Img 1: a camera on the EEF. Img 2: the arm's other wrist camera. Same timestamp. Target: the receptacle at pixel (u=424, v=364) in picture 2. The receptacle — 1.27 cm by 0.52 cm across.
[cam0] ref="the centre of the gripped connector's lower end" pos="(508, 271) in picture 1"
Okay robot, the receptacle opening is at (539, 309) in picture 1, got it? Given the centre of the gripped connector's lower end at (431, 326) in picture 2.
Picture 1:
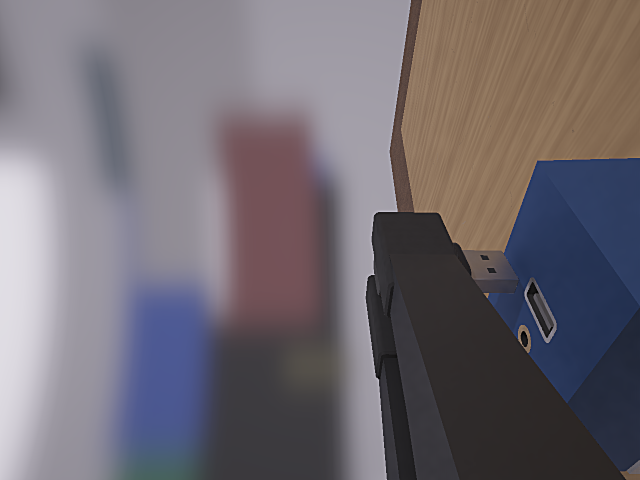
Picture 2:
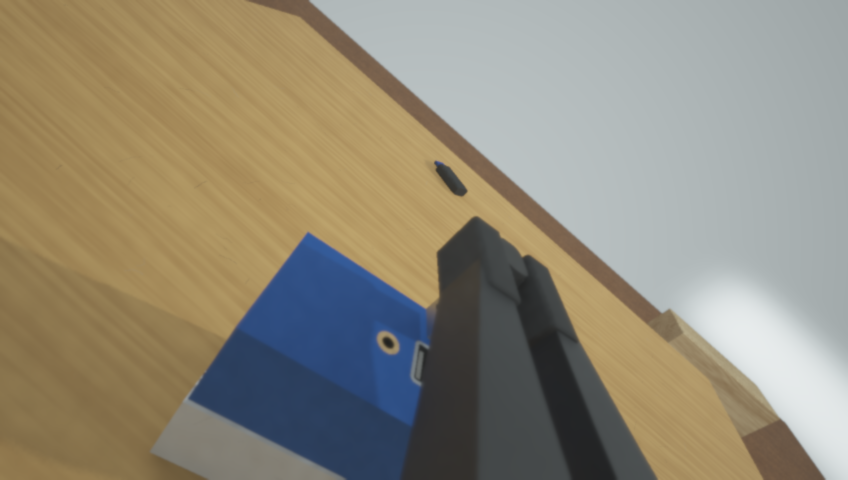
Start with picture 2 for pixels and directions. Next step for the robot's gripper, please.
Swing the gripped connector's tail end 2 degrees toward the top of the picture, pivoting on its tip. Roll it 8 degrees clockwise, as seen from its tail end. Shift the gripped connector 6.4 mm toward the bottom of the picture and 10.9 mm toward the viewer. Then push it straight in.
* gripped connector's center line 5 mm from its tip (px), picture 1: (488, 271)
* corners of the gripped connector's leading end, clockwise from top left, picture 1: (502, 250), (520, 279), (514, 293), (497, 263)
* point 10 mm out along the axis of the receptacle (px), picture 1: (495, 310)
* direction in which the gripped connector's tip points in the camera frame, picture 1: [1.00, 0.01, 0.02]
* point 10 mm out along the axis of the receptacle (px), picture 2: (446, 344)
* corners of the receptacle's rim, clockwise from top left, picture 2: (418, 343), (433, 352), (429, 388), (413, 378)
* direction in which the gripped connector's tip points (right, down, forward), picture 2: [-0.63, 0.64, 0.43]
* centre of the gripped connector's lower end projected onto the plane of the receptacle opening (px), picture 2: (426, 331)
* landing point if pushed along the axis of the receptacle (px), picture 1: (519, 270)
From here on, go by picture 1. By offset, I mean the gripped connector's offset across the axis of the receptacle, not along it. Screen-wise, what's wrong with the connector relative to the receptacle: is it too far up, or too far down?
It's too far up on the screen.
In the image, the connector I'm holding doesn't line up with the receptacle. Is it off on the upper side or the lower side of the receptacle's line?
upper
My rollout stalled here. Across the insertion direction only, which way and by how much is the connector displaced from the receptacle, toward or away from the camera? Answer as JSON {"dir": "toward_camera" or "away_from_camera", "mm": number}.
{"dir": "away_from_camera", "mm": 8.7}
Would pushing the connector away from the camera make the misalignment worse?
Yes
